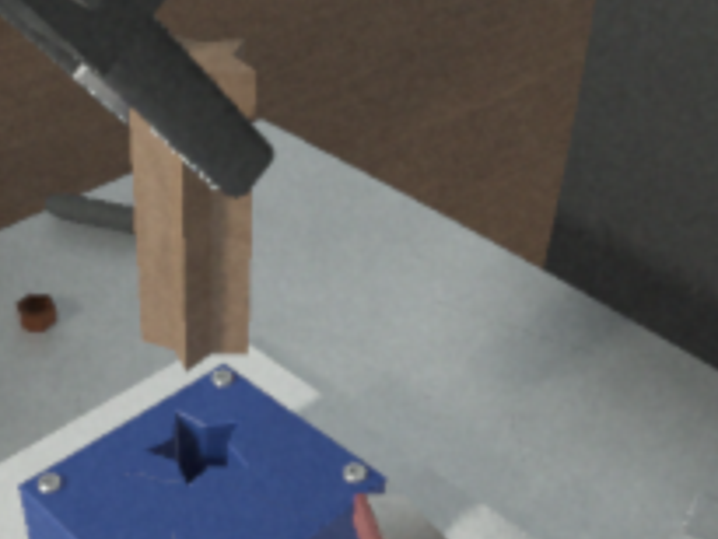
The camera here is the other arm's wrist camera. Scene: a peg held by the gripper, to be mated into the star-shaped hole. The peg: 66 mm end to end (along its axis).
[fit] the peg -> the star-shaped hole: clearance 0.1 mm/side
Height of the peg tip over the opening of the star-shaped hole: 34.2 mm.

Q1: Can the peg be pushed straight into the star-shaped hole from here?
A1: Yes. It's lined up and straight, so guide it straight in.

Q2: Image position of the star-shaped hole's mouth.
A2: (198, 445)

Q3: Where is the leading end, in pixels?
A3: (198, 336)

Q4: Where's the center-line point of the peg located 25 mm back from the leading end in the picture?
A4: (197, 242)

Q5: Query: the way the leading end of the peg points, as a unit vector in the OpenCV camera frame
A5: [0.02, 0.81, 0.58]

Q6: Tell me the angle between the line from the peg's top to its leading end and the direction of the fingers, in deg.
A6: 41

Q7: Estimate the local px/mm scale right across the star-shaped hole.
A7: 4.2

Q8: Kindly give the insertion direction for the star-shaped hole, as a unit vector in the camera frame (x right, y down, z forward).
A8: [0.02, 0.81, 0.58]

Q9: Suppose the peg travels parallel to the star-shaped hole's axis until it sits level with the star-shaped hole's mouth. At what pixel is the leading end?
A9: (199, 445)

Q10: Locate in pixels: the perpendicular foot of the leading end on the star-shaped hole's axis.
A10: (198, 336)

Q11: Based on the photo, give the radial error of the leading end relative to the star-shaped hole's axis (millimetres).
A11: 0.1
